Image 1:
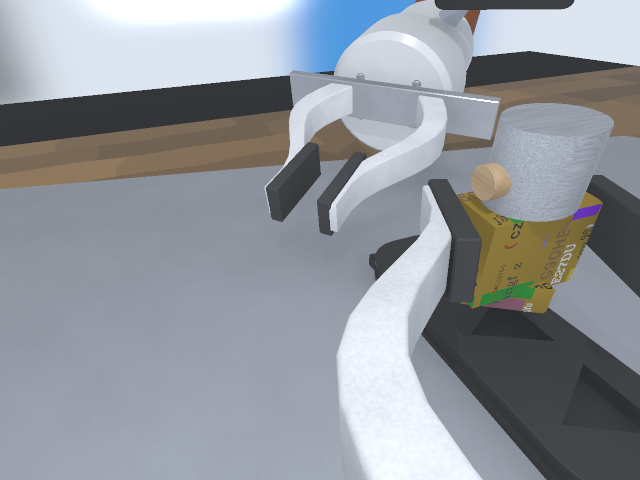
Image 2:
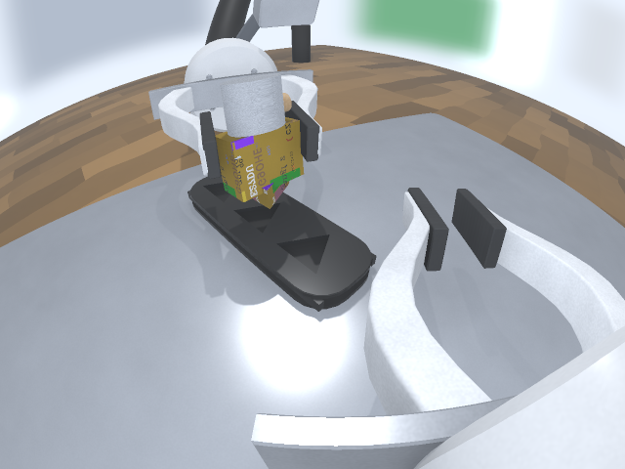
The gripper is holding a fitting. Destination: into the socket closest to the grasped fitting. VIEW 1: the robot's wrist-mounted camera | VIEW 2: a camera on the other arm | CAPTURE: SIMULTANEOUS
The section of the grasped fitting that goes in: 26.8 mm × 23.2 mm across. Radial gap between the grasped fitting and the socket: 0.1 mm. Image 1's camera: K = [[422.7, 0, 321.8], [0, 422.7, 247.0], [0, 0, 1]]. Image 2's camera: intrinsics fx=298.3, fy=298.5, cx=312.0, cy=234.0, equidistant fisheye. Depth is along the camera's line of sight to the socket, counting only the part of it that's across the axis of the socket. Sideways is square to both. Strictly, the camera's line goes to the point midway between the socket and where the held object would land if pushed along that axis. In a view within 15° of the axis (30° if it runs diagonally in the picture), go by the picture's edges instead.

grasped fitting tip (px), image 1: (497, 293)
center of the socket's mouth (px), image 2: (258, 214)
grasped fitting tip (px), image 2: (266, 194)
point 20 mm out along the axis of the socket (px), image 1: (519, 275)
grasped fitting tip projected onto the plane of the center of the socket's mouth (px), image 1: (491, 320)
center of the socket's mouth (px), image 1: (507, 322)

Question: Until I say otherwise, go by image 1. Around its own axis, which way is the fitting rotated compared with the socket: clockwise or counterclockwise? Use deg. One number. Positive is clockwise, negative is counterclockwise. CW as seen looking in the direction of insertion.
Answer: 2
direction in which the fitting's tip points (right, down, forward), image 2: [0.06, 0.79, 0.61]
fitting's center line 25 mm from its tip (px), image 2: (260, 150)
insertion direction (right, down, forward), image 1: [0.03, 0.85, 0.52]

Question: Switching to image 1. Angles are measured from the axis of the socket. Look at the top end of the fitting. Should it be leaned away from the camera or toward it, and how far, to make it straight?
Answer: Away from the camera, 4 degrees

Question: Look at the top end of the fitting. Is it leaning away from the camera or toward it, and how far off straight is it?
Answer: Toward the camera, 4 degrees
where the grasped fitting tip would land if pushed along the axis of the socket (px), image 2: (268, 213)

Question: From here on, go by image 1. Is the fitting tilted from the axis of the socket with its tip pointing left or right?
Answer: left

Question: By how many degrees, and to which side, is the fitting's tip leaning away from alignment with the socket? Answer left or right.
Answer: 4 degrees, left
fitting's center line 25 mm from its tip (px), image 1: (517, 232)

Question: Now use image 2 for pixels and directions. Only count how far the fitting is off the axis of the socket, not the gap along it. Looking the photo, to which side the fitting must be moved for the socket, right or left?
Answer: Left

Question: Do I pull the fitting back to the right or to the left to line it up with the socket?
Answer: left
